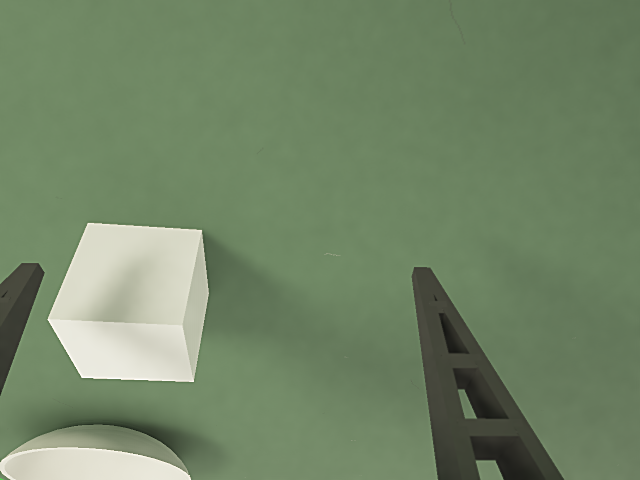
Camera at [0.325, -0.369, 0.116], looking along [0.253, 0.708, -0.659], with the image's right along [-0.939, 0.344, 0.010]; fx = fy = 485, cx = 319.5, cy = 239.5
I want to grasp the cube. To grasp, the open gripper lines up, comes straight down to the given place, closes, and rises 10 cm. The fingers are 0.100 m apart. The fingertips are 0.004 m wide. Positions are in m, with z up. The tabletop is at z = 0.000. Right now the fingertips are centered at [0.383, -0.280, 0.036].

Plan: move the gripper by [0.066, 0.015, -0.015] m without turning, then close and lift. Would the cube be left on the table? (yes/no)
no

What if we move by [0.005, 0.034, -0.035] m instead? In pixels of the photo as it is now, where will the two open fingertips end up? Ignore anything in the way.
[133, 248] and [404, 251]
